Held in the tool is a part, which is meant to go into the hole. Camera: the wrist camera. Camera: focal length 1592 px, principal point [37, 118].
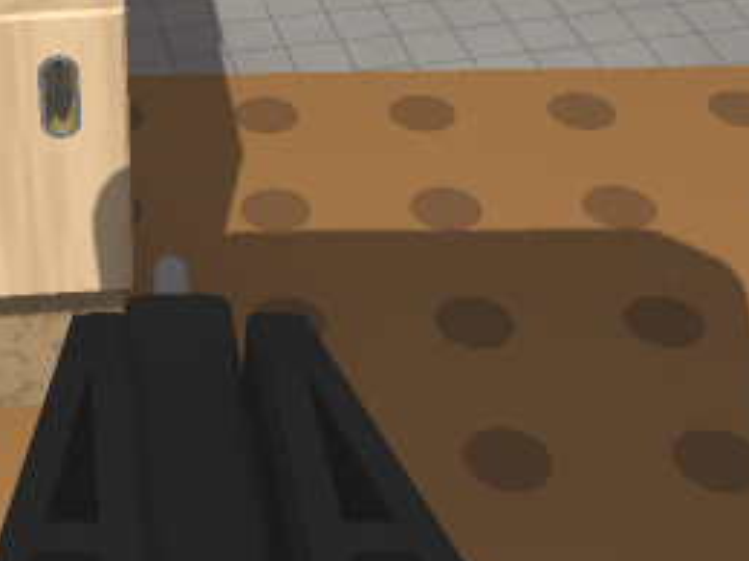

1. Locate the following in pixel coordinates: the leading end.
[168, 294]

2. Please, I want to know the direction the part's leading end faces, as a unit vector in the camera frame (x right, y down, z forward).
[0.00, -0.51, 0.86]

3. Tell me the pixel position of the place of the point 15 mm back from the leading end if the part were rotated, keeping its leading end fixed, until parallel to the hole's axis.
[186, 425]

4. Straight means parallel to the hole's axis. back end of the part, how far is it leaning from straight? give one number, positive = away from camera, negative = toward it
-4°

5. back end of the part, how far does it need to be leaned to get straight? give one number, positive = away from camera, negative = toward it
+4°

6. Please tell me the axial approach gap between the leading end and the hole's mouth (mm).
31.1

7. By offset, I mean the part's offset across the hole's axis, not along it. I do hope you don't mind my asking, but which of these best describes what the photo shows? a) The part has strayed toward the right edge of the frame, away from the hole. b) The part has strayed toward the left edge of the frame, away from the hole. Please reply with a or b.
a

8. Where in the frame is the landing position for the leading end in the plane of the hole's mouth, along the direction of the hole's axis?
[139, 89]

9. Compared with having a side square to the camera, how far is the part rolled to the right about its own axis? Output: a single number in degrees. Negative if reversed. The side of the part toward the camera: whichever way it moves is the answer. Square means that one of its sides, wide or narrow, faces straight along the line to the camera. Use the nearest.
+8

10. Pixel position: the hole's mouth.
[59, 97]

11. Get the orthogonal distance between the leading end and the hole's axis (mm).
8.0
